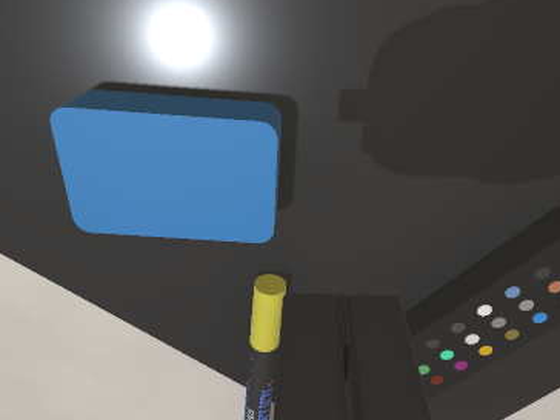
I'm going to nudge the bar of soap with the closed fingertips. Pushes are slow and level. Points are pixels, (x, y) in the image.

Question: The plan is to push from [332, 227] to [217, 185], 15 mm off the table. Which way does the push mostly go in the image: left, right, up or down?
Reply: left

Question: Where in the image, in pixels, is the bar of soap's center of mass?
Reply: [178, 168]

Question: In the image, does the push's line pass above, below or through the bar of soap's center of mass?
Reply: Through it

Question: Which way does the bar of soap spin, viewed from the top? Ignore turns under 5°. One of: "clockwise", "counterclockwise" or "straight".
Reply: straight
